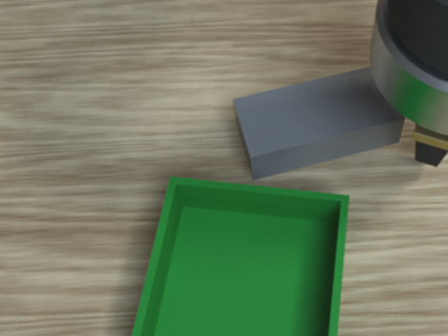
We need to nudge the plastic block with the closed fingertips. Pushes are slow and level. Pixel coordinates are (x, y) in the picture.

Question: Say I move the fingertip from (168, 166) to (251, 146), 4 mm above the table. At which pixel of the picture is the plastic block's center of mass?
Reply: (317, 121)

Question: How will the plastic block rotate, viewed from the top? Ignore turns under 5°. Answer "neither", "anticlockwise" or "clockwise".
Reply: neither
